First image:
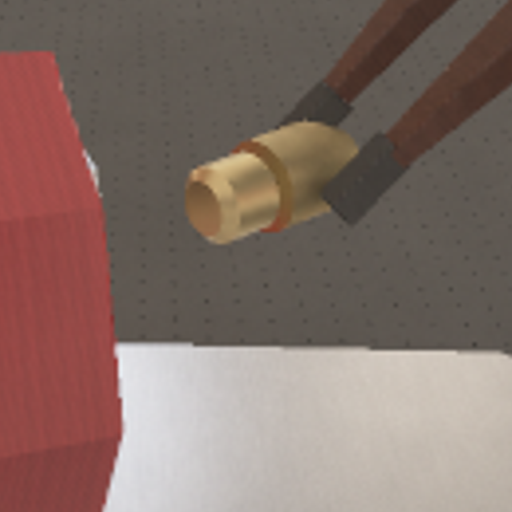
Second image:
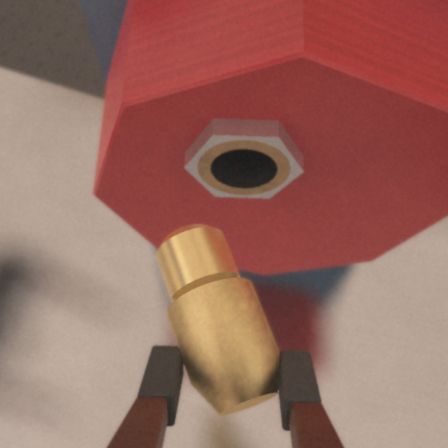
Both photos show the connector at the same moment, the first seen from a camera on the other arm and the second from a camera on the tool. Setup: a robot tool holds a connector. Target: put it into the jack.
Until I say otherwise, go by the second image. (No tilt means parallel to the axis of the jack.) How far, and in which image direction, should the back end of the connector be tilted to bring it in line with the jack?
22° to the left

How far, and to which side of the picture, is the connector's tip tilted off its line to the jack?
22° to the left

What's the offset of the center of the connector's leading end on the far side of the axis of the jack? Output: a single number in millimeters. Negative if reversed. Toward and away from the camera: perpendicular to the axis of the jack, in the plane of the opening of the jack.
-2.7

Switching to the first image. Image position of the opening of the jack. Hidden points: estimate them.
(85, 208)

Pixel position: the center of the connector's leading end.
(203, 208)

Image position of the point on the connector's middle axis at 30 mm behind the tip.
(319, 163)

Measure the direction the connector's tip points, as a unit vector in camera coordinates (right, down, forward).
[-0.77, 0.19, -0.61]

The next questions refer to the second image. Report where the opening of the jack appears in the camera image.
(243, 169)

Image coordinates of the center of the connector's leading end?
(186, 237)

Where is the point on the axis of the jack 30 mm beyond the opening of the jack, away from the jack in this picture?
(239, 299)

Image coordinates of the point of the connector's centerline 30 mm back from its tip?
(238, 376)

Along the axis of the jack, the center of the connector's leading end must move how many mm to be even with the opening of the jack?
18.3 mm

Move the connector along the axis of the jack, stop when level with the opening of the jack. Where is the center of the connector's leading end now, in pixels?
(192, 159)

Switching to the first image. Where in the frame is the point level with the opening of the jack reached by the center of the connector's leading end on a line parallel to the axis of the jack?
(103, 222)
